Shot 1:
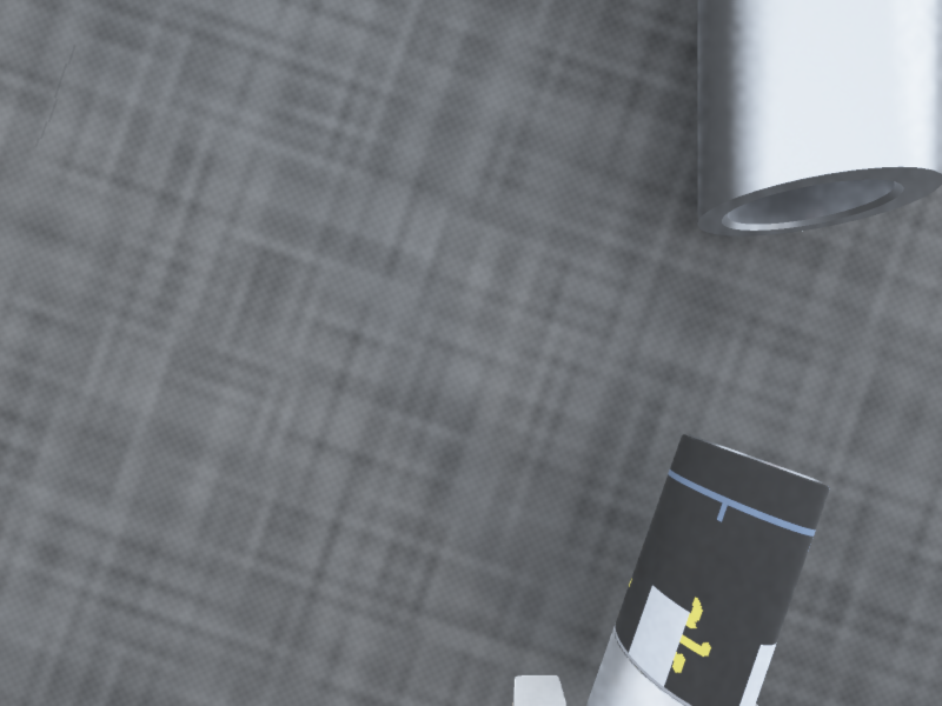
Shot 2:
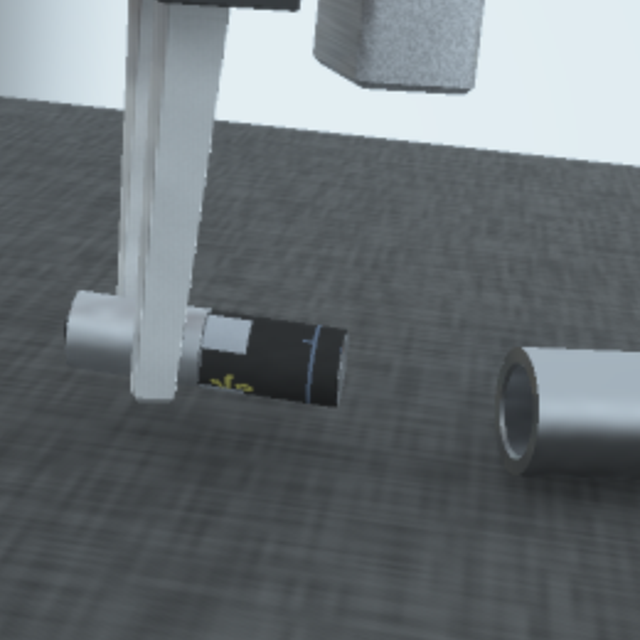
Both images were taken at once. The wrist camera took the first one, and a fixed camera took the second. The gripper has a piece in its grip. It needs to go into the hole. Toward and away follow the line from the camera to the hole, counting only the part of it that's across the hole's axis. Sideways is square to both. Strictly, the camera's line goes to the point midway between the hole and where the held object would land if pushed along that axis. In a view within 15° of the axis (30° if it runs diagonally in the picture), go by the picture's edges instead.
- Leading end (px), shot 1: [750, 456]
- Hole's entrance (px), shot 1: [802, 209]
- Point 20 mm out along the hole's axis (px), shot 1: [802, 370]
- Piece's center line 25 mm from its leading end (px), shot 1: [677, 663]
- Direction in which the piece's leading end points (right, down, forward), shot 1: [0.34, -0.94, 0.01]
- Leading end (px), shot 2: [343, 368]
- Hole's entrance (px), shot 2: [516, 410]
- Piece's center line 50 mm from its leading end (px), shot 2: [73, 328]
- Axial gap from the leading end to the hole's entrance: 29.7 mm
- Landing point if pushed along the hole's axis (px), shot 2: [502, 375]
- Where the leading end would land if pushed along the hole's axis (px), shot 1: [750, 197]

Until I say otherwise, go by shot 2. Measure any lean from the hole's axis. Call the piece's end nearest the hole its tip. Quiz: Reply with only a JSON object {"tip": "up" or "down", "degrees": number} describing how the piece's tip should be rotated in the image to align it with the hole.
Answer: {"tip": "up", "degrees": 6}

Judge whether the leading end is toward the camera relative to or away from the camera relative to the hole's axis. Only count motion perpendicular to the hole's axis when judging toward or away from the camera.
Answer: Away

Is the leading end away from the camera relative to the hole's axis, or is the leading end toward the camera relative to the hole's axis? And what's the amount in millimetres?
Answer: Away, 7.6 mm

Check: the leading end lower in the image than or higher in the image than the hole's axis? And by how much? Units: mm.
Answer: Higher, 6.2 mm

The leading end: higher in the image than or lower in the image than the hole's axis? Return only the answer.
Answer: Higher

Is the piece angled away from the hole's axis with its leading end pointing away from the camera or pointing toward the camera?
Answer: Toward

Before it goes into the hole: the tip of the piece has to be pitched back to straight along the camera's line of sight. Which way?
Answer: Away from the lens

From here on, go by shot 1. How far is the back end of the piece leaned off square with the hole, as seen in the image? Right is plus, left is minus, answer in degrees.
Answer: -15°
